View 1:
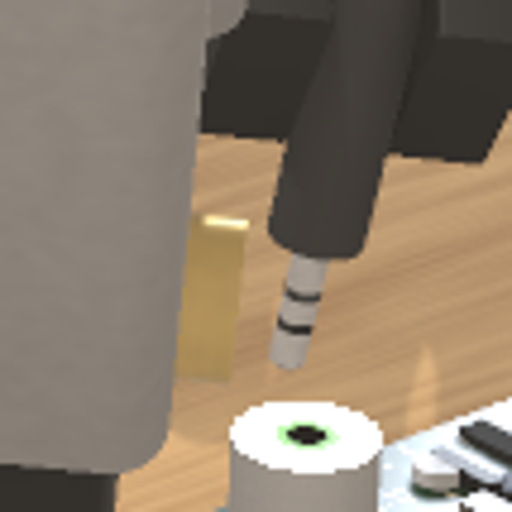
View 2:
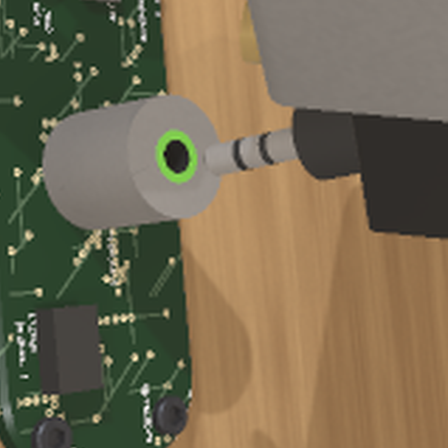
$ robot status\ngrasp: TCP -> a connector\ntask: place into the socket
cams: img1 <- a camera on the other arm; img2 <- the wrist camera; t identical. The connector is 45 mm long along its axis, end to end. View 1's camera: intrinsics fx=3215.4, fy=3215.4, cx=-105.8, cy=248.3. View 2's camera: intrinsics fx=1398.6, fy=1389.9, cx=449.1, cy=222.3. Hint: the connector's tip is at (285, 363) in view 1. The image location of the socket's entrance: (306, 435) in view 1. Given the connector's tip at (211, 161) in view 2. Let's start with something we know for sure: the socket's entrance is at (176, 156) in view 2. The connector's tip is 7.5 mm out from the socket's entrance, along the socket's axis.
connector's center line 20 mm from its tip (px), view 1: (328, 180)
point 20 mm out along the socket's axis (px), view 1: (316, 246)
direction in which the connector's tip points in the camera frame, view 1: [-0.14, 0.86, 0.49]
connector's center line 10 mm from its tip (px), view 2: (285, 144)
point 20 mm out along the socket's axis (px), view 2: (305, 134)
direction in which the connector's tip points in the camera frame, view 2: [-0.88, 0.16, 0.46]
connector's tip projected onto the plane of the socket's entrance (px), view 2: (165, 169)
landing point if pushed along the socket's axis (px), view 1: (282, 432)

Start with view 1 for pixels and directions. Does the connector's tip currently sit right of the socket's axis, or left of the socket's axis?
left

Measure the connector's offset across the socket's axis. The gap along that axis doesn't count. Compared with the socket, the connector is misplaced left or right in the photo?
Left

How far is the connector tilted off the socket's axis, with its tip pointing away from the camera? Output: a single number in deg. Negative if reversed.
4

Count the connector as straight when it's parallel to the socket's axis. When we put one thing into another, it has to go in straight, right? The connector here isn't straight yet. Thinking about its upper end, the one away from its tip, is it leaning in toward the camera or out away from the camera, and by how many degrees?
In toward the camera, 4 degrees.

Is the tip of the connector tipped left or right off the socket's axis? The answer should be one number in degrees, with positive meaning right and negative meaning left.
-9

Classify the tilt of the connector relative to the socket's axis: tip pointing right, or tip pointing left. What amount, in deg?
left, 9 degrees

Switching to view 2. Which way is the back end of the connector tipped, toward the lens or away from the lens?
Away from the lens
